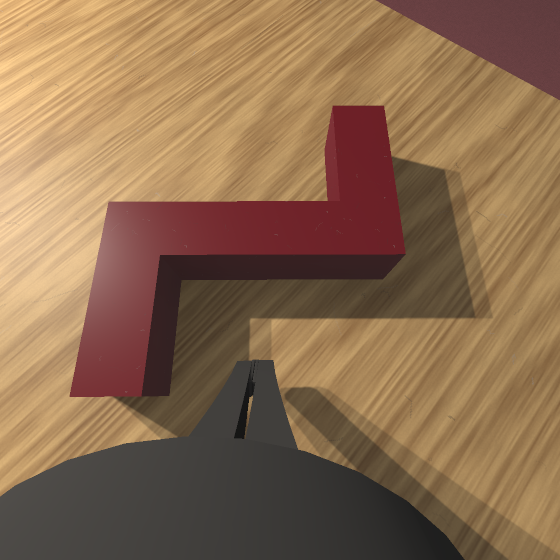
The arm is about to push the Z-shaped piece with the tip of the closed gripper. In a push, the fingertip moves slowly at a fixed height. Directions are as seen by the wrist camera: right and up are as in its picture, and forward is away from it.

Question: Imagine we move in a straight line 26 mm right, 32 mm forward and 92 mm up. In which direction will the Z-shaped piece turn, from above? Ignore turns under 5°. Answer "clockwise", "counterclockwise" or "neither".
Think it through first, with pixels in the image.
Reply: The push goes from (255, 365) to (307, 181).
In the image, it goes mostly up.
The center of mass is at (255, 243).
The push's line passes right of the center of mass.
Pushing up, right of the center of mass, turns it counterclockwise.
Answer: counterclockwise

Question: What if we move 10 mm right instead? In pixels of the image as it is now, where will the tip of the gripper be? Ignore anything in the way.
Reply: (278, 365)

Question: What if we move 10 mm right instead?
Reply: (277, 365)

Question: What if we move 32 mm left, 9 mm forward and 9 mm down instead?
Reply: (189, 380)

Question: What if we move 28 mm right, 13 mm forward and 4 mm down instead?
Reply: (315, 366)
